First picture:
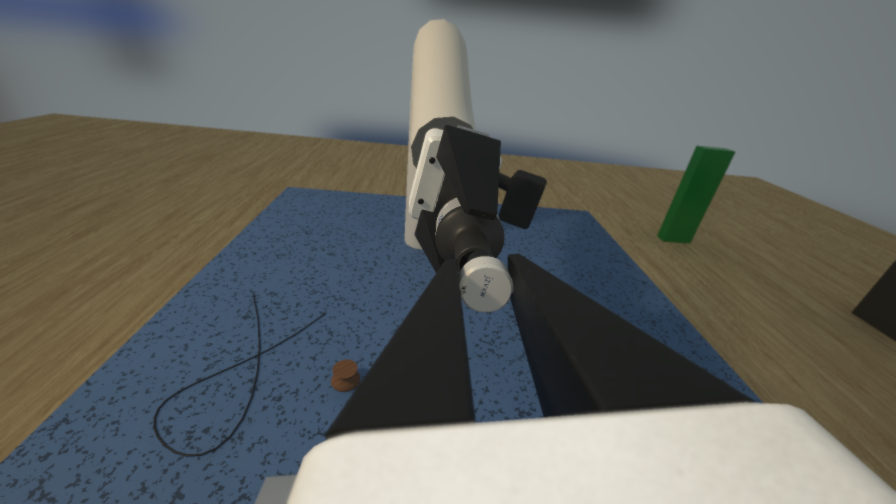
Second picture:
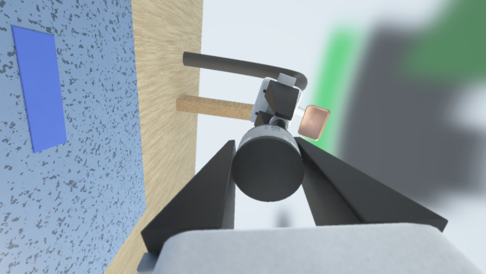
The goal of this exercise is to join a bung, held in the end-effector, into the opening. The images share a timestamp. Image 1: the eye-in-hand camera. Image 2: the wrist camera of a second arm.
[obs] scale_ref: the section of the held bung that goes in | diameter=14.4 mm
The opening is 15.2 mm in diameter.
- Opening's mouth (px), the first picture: (474, 264)
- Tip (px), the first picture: (481, 263)
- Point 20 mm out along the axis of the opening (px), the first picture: (478, 284)
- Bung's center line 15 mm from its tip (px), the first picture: (484, 278)
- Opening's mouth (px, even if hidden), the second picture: (268, 135)
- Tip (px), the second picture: (279, 130)
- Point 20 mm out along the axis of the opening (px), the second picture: (268, 128)
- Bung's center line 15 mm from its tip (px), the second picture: (278, 126)
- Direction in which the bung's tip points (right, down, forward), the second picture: [-0.16, 0.31, -0.94]
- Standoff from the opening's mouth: 20 mm
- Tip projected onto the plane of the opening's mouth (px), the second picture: (280, 137)
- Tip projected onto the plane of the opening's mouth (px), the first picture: (477, 245)
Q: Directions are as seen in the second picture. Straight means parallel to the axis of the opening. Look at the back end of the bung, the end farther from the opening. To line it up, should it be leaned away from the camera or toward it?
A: Toward it
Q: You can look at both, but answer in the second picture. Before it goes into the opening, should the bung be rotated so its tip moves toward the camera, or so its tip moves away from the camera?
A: It should be rotated so its tip moves away from the camera.
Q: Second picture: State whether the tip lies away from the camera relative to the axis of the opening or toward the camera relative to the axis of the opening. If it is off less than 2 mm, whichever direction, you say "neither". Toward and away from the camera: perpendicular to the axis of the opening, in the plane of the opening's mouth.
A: Away
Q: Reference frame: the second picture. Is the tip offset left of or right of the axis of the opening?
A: Right
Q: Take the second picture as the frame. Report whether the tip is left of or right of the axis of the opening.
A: Right
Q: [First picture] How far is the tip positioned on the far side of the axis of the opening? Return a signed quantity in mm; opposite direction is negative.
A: -10
